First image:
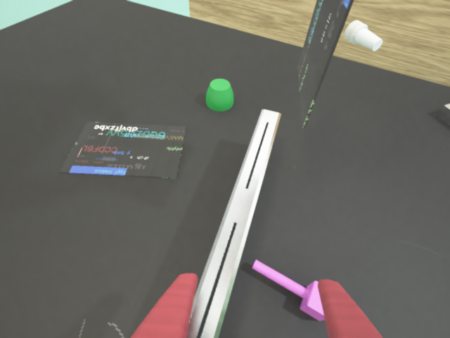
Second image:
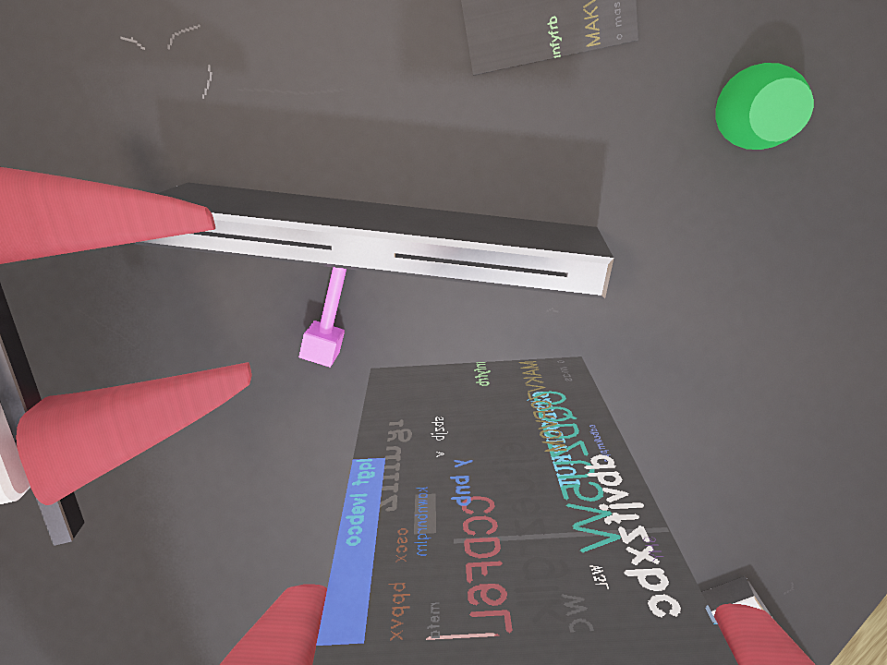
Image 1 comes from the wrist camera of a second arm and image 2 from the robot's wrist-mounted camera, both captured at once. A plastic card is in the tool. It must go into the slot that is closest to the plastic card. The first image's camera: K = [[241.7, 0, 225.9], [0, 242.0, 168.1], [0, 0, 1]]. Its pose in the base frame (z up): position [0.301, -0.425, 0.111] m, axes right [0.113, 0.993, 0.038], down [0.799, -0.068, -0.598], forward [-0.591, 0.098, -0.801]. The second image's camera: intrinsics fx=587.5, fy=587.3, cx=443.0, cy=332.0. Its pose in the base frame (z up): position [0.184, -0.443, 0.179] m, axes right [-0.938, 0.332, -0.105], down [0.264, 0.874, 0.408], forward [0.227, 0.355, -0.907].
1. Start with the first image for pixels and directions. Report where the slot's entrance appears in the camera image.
(258, 151)
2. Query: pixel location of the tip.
(300, 92)
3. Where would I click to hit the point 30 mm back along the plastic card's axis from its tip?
(325, 16)
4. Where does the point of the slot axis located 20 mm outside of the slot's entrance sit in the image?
(263, 126)
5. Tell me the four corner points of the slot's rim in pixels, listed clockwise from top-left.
(266, 122), (268, 123), (248, 187), (245, 186)
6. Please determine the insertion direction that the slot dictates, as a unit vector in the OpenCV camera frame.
[-0.04, 0.60, 0.80]
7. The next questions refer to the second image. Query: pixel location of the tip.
(476, 363)
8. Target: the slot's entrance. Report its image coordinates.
(480, 265)
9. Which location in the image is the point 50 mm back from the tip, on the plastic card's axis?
(495, 494)
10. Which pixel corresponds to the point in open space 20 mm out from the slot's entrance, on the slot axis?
(476, 286)
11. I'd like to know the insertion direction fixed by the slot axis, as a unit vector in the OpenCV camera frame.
[0.10, -0.41, 0.91]
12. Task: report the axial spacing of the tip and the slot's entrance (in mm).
42.8 mm
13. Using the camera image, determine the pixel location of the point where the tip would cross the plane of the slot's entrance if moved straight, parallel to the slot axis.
(483, 303)
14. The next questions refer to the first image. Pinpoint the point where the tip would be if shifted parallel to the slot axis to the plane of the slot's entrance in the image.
(279, 154)
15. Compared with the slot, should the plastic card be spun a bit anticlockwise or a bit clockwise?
clockwise
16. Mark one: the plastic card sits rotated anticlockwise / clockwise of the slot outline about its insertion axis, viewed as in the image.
anticlockwise
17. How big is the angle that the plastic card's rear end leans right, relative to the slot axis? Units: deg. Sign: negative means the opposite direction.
0
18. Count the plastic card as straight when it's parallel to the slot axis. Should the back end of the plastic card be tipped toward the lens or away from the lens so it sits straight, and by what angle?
Toward the lens, 7°
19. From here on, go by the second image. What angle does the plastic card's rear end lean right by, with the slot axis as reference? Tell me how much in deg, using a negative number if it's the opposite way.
7
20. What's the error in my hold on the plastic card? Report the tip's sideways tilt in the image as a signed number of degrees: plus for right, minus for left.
-7°
